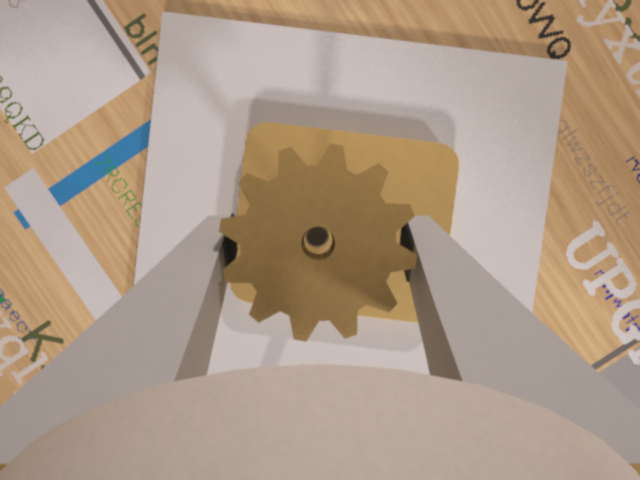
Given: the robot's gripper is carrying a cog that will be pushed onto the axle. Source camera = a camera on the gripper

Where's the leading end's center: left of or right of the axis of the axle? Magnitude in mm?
right, 0.3 mm

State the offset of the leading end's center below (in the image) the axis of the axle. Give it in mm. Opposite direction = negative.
1.0
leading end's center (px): (318, 239)
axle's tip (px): (317, 236)
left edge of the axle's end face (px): (307, 236)
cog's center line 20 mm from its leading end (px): (318, 242)
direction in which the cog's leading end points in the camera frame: [0.00, -0.05, 1.00]

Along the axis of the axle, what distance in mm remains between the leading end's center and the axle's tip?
Unclear from nearly end-on: roughly 0 to 11 mm. A side view would help.
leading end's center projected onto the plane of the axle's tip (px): (318, 239)
